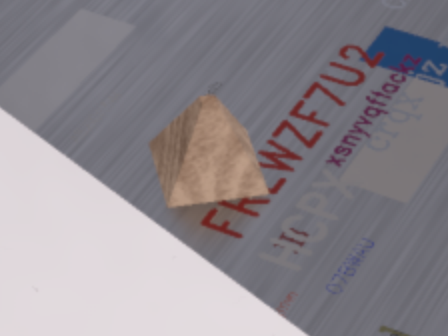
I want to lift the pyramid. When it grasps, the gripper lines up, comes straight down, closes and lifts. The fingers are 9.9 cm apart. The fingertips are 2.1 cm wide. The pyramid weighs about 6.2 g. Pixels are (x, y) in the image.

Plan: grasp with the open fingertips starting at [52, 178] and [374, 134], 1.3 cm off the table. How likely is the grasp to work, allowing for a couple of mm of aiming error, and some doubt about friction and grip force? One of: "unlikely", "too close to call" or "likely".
too close to call
